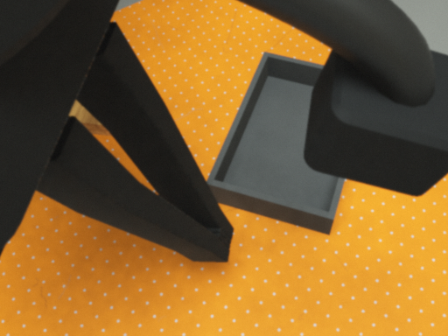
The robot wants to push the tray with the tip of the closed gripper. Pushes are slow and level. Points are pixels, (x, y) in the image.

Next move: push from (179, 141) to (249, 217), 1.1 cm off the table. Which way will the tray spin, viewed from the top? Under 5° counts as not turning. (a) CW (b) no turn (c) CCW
c
